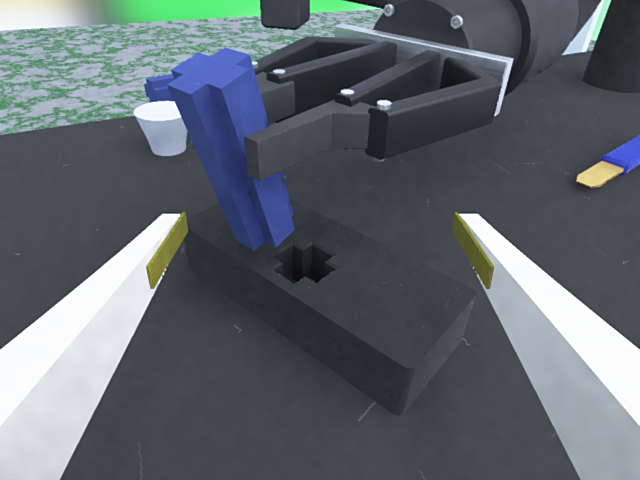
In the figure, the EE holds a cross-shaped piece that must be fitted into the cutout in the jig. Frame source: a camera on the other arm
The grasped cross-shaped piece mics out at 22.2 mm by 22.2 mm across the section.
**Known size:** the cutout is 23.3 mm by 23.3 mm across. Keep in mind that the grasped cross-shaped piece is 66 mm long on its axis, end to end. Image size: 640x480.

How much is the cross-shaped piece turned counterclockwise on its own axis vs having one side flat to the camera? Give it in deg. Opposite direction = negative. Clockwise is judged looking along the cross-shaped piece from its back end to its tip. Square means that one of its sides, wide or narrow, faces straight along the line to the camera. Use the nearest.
32
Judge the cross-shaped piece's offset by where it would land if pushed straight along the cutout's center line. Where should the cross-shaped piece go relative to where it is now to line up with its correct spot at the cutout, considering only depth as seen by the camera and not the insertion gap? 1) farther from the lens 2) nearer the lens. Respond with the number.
2
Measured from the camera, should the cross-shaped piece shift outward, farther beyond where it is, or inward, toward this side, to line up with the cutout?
Inward
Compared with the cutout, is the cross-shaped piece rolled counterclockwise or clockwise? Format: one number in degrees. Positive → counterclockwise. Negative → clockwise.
0
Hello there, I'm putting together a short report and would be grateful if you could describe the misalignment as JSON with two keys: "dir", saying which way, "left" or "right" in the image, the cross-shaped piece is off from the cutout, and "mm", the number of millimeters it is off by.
{"dir": "left", "mm": 15.3}
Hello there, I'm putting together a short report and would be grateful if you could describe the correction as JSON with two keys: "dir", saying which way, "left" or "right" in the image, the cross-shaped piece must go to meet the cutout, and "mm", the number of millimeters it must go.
{"dir": "right", "mm": 15.3}
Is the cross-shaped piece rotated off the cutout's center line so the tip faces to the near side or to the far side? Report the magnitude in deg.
Far side, 13 deg
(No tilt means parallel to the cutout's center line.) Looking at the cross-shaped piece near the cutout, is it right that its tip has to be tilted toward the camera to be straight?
Yes
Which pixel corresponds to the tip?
[264, 226]
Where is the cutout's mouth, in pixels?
[303, 261]
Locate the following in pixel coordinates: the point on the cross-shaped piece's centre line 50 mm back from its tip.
[226, 117]
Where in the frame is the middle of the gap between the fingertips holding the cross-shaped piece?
[221, 145]
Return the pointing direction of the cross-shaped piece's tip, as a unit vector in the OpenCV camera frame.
[0.14, 0.65, 0.75]
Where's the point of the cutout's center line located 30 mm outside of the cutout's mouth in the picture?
[305, 196]
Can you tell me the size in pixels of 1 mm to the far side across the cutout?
1.6
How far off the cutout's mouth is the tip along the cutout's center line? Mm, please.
14.3 mm
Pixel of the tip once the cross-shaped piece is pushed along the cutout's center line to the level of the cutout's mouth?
[265, 255]
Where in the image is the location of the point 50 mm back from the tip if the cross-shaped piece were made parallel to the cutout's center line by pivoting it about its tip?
[260, 99]
